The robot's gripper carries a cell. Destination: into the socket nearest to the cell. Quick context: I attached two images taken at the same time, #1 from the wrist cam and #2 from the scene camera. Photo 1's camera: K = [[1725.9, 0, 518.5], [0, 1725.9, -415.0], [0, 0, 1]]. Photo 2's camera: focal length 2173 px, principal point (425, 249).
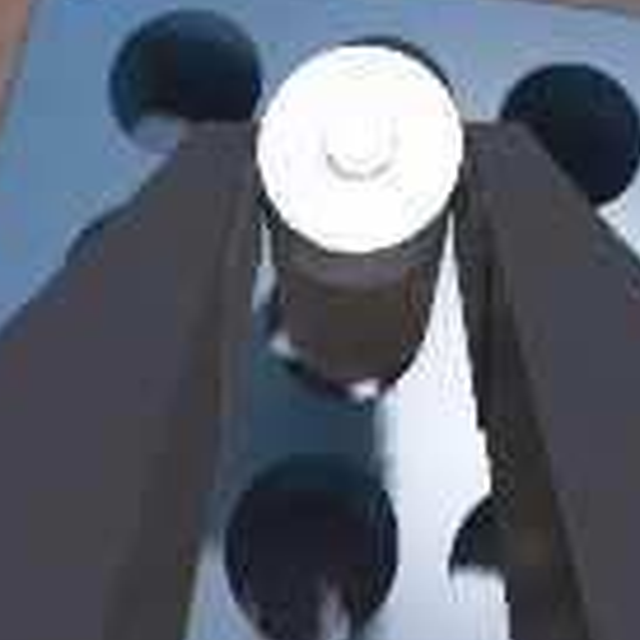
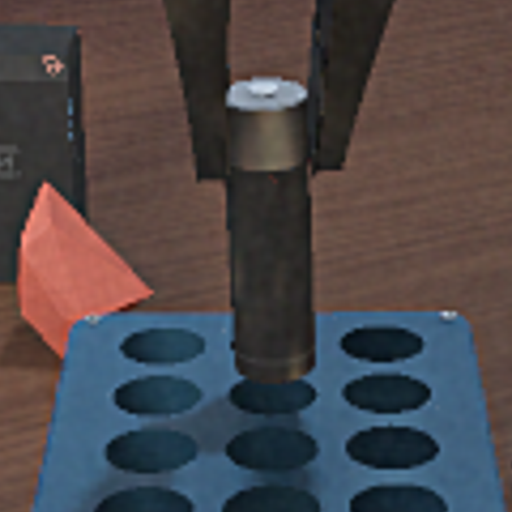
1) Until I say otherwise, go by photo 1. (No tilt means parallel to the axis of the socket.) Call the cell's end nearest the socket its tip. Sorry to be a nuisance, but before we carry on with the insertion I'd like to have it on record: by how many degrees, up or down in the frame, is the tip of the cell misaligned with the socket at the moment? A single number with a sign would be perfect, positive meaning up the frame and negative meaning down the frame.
+2°

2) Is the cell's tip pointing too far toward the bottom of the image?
No

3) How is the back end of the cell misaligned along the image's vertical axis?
Tilted down

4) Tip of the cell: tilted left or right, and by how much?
Right by 2°

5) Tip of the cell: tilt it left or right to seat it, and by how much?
Left by 2°

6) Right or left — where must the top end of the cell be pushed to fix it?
It must be pushed to the right.
